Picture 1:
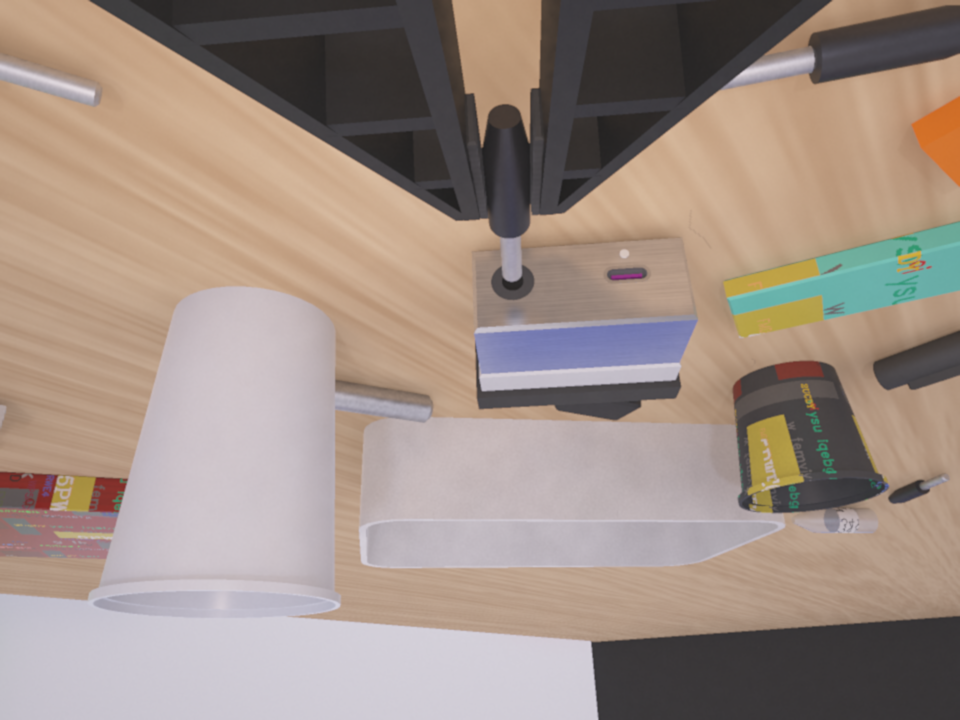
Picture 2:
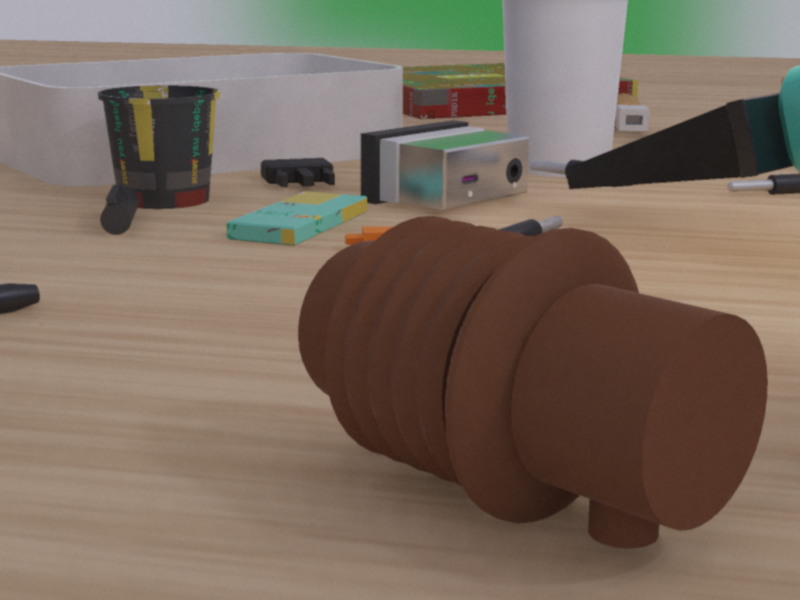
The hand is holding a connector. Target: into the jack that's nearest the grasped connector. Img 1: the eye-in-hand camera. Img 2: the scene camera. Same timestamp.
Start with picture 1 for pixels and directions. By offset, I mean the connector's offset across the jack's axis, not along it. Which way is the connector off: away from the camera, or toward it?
toward

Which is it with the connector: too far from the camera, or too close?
Too close to the camera, 3.4 mm.

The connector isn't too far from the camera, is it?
No, it isn't.
